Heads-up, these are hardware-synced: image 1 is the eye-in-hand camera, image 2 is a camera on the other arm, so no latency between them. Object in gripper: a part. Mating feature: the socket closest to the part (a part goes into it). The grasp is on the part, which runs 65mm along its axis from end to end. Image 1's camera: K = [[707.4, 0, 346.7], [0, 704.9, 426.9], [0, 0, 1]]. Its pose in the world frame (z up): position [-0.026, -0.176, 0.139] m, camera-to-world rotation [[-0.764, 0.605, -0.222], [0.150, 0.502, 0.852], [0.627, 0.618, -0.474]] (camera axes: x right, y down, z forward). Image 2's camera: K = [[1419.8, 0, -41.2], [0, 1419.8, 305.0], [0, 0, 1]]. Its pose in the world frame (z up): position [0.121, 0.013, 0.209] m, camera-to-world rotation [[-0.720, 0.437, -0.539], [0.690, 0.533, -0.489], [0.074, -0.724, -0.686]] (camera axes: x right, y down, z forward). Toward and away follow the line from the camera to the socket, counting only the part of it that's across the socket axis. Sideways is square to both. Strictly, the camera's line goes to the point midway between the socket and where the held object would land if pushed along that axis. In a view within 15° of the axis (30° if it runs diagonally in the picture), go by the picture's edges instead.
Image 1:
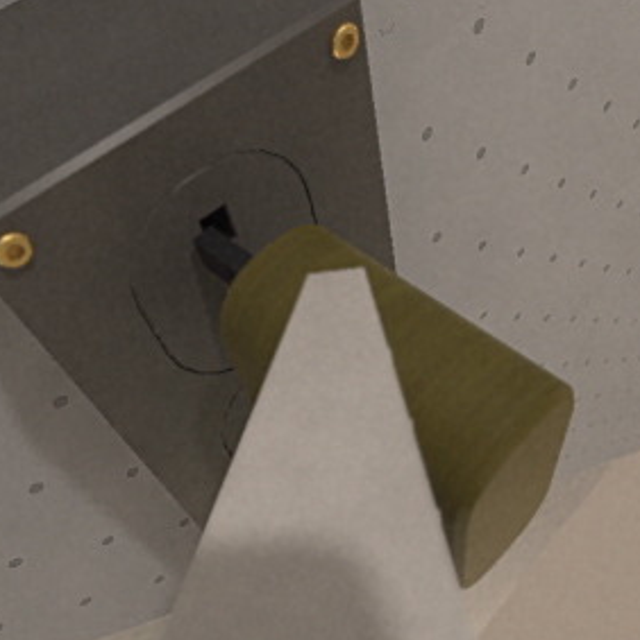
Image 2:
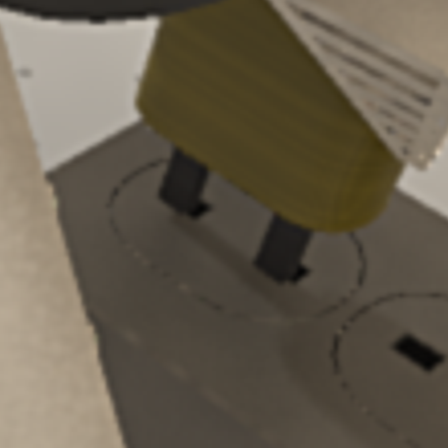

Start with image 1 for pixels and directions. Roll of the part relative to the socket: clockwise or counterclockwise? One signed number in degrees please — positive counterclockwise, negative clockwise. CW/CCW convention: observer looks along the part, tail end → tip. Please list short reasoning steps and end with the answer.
Across its tip, its midline runs from [215, 294] to [231, 280]
Matched to the socket, that would run from [215, 294] to [231, 280]
So it's rolled about 0°
Final answer: 0
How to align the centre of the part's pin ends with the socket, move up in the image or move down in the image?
up
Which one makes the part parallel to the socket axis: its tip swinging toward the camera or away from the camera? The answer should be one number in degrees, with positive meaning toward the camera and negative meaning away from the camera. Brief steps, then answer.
Tip at [223, 287]
50 mm back along its center line: [435, 447]
If it were straight, that would be at [408, 465]
The difference has a component of 9.2 px away from the camera
At about 2.56 px/mm, that's 9.2 / 2.56 = 3.6 mm
Its tail end leans asin(3.6 / 50) = 4° that way, so its tip points toward the camera
Final answer: -4
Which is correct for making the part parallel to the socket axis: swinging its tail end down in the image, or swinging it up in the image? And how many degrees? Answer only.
down, 6 degrees
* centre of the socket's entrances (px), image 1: [237, 274]
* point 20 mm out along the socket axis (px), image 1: [303, 335]
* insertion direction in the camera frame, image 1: [-0.63, -0.62, 0.47]
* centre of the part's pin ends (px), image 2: [223, 238]
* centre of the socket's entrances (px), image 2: [235, 233]
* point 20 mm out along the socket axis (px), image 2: [260, 143]
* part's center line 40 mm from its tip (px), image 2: [299, 42]
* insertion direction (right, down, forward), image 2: [-0.07, 0.72, 0.69]
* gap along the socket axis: 0.9 mm
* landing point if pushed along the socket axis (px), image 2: [222, 242]
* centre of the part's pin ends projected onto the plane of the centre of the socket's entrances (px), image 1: [220, 285]
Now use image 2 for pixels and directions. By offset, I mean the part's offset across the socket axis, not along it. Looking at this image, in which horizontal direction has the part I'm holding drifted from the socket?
To the left.
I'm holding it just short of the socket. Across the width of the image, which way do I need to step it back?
To the right.
